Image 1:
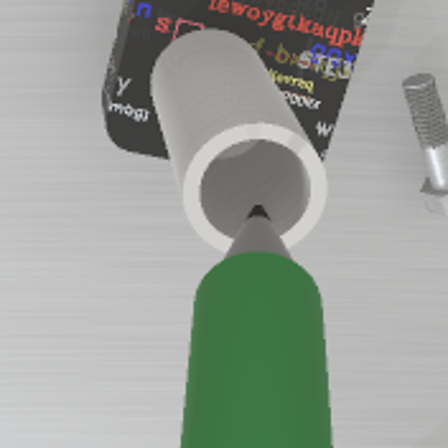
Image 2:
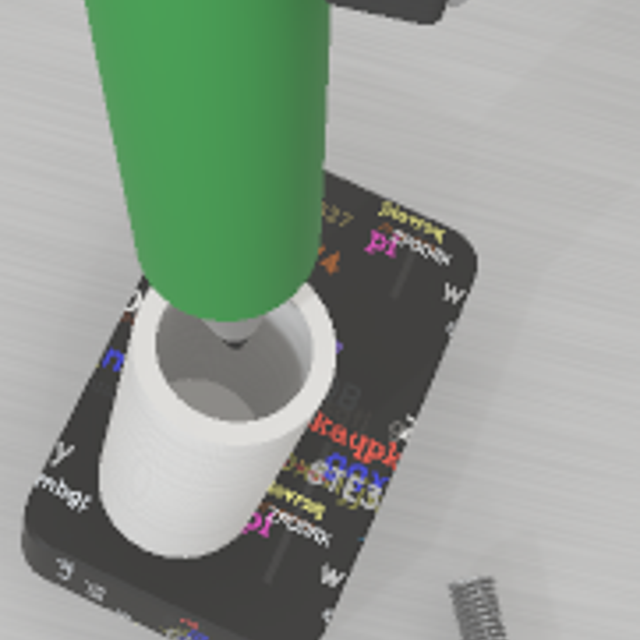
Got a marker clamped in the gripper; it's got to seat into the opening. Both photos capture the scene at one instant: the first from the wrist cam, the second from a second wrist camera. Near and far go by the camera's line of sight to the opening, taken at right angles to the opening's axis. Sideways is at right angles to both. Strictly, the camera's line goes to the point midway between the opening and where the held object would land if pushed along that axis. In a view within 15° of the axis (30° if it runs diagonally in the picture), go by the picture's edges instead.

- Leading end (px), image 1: (258, 209)
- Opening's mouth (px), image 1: (255, 191)
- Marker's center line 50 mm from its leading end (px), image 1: (257, 369)
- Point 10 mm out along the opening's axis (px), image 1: (265, 214)
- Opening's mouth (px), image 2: (234, 346)
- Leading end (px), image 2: (235, 342)
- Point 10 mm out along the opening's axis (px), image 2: (246, 317)
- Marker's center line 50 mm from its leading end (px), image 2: (222, 165)
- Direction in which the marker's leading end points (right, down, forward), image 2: [0.05, 0.47, 0.88]
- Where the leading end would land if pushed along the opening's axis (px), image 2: (230, 355)
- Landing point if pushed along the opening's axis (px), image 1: (253, 198)

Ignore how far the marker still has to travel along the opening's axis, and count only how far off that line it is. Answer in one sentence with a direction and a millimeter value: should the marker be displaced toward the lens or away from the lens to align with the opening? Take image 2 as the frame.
It should be displaced 1.3 mm away from the lens.

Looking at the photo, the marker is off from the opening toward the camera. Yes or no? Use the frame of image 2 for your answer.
Yes

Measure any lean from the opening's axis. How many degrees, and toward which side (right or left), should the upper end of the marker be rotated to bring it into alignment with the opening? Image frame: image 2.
8° to the right

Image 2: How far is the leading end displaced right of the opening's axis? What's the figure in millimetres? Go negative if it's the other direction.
-0.1

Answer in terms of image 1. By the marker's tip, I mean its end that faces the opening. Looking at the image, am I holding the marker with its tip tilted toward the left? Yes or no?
No
